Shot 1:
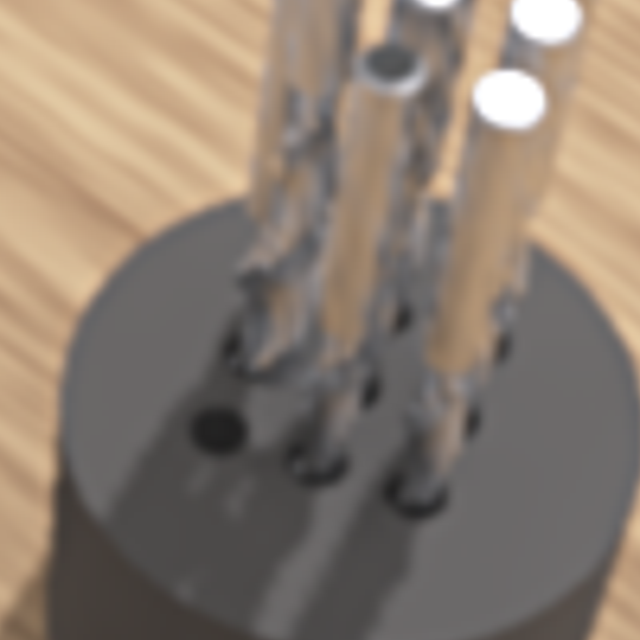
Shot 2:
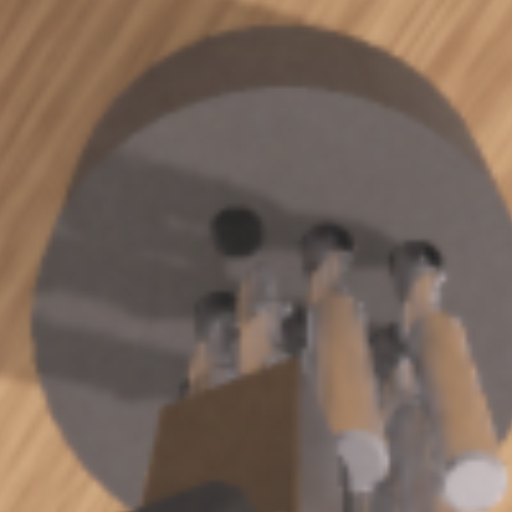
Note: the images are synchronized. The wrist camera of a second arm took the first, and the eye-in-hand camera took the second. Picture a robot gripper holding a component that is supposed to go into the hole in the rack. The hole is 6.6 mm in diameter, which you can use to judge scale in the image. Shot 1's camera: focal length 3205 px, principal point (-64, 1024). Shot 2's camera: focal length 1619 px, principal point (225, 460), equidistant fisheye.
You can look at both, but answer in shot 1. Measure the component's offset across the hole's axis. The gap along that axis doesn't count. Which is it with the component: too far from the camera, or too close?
Too far from the camera, 2.9 mm.
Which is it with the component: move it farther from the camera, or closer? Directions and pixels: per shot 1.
Move it closer to the camera, 2.9 mm.
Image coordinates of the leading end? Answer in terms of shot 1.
(274, 376)
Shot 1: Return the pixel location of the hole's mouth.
(219, 431)
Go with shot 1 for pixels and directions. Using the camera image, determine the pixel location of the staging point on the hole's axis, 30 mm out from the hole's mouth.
(246, 237)
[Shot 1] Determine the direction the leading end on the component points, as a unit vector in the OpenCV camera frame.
[0.00, 0.48, 0.88]
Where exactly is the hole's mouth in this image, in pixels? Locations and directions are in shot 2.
(237, 232)
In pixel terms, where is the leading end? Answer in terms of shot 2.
(262, 288)
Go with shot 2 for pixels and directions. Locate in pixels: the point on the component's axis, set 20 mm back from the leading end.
(266, 353)
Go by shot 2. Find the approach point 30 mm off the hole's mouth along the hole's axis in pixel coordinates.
(234, 325)
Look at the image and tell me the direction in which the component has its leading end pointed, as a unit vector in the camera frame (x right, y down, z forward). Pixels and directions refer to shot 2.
[0.00, -0.44, 0.90]
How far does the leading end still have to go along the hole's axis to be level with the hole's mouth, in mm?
6.5 mm
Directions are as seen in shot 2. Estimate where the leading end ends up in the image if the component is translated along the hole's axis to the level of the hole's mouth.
(262, 270)
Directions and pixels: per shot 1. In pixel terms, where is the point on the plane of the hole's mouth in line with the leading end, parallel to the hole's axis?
(268, 415)
